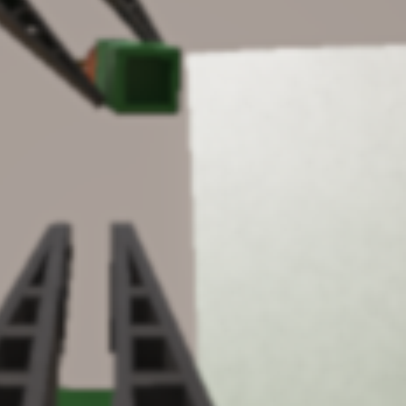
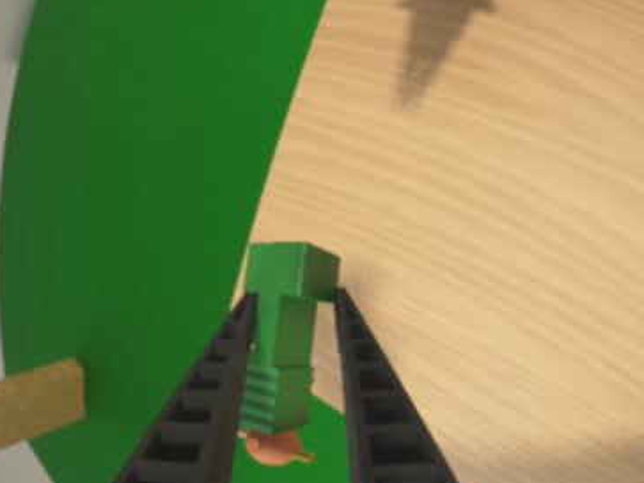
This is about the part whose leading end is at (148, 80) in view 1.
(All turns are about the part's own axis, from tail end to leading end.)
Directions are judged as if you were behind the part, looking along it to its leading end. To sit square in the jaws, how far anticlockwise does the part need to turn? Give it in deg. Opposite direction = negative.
-32
